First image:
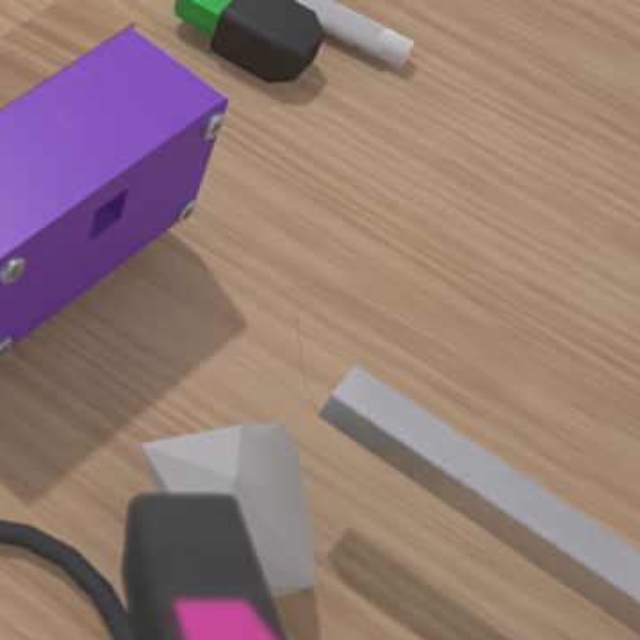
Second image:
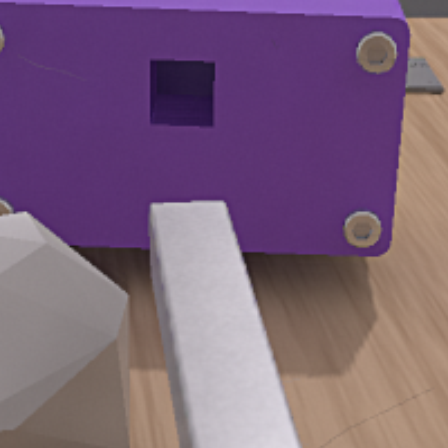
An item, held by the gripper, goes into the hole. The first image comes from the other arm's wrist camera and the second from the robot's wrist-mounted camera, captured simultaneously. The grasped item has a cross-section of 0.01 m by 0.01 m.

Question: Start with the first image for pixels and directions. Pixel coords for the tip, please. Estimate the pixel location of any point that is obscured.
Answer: (336, 390)

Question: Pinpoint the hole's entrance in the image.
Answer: (108, 215)

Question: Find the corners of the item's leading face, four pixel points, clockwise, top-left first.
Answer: (356, 363), (341, 387), (316, 417), (331, 394)

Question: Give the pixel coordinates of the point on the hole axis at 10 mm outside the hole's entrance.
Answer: (140, 241)

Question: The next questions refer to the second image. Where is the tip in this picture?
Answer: (188, 239)

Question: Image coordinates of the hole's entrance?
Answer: (182, 93)

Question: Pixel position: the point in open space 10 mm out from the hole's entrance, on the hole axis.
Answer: (179, 109)

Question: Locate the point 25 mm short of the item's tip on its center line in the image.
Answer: (207, 321)

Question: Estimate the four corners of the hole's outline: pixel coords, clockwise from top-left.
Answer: (149, 59), (214, 61), (213, 127), (149, 124)

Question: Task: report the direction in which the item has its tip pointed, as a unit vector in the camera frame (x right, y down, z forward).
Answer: [-0.13, -0.54, 0.83]

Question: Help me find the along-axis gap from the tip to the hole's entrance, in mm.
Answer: 64.1

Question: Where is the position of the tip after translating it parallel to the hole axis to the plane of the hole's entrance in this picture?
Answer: (205, 105)

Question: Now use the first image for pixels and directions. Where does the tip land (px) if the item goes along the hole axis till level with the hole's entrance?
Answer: (118, 211)

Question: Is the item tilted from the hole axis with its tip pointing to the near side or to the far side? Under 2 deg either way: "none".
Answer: near side

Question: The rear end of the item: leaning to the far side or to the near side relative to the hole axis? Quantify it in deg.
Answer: 5 deg to the far side

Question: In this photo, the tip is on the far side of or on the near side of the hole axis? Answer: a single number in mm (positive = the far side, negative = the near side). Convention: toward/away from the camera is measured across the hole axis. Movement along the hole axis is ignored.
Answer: 3.7

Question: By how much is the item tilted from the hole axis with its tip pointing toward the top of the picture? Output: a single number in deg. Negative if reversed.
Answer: -6

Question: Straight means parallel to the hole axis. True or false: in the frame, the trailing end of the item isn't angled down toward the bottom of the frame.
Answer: True

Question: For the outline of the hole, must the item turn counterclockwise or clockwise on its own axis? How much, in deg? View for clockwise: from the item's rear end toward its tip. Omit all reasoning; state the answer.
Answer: 2 deg clockwise
